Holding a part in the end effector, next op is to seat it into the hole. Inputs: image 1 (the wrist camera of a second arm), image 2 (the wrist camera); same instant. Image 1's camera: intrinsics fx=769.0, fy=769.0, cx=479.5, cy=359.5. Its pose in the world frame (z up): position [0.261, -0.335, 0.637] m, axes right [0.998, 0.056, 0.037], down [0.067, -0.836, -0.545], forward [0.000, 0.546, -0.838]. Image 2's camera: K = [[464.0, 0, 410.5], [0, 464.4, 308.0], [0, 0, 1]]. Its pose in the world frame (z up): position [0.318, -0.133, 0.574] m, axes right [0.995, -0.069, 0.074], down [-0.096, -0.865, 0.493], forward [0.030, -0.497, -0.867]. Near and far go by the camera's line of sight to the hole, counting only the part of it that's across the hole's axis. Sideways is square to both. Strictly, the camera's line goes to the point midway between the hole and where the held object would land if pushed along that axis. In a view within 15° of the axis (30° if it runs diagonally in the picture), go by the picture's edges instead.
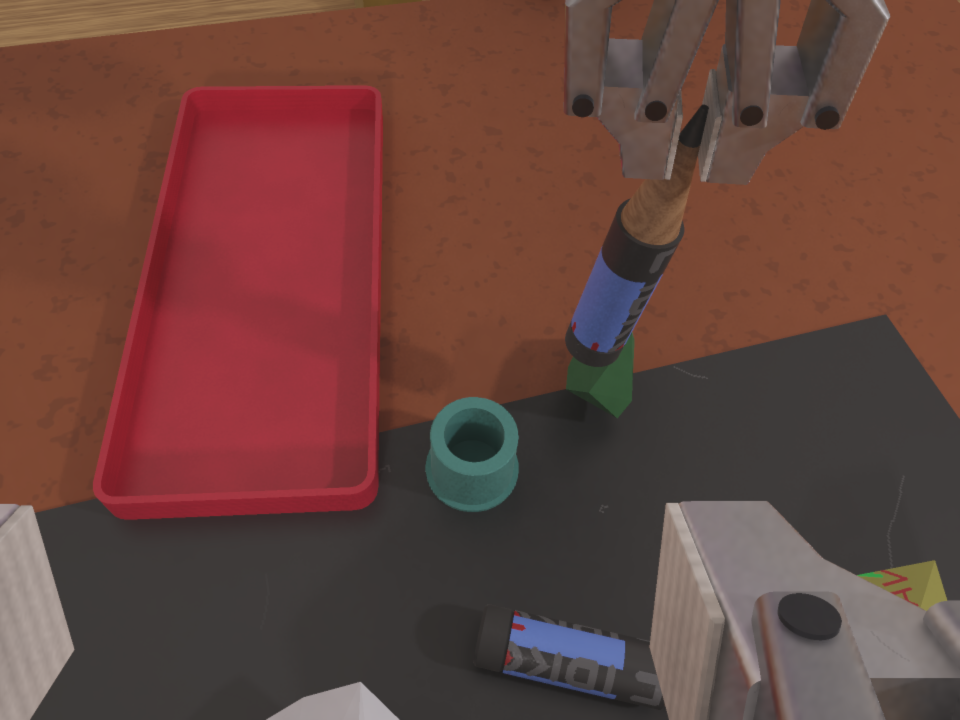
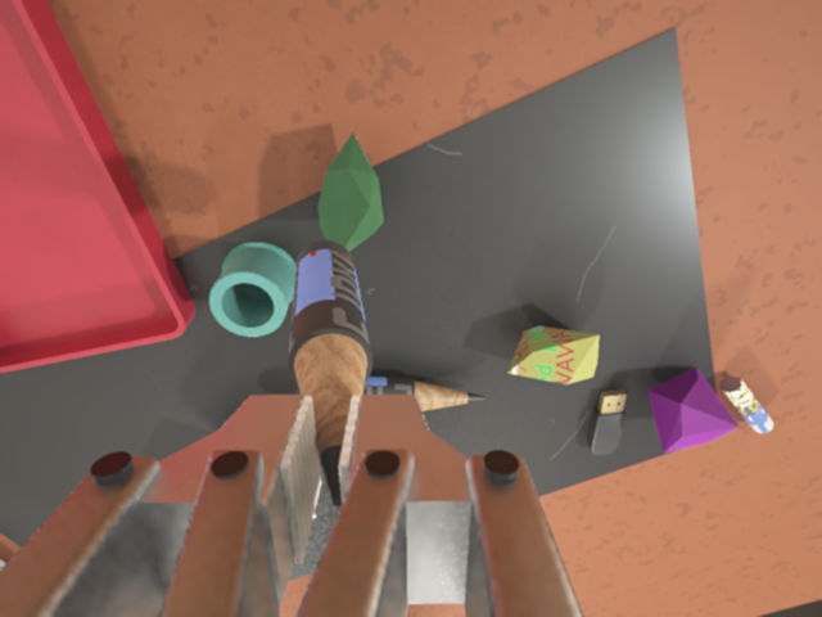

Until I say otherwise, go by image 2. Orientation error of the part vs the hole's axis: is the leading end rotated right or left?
left
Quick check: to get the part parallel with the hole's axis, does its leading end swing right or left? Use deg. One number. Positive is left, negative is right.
-5
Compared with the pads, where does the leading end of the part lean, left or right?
left
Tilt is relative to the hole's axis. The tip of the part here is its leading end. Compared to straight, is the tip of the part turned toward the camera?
No
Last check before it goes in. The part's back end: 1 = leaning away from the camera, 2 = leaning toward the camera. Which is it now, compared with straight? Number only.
2
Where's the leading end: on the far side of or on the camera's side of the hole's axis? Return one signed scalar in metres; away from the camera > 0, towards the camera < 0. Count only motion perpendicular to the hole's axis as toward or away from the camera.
-0.0379
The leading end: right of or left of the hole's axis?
right
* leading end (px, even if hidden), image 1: (592, 344)
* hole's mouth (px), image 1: (474, 434)
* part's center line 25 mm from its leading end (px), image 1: (614, 296)
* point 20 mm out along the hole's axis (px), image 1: (476, 404)
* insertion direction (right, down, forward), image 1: [-0.04, 0.54, 0.84]
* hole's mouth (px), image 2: (247, 305)
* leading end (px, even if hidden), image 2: (325, 265)
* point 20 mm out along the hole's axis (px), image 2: (234, 333)
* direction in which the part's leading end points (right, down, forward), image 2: [-0.18, -0.46, 0.87]
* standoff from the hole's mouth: 0.0223 m
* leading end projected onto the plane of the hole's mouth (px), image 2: (330, 240)
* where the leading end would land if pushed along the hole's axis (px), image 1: (581, 380)
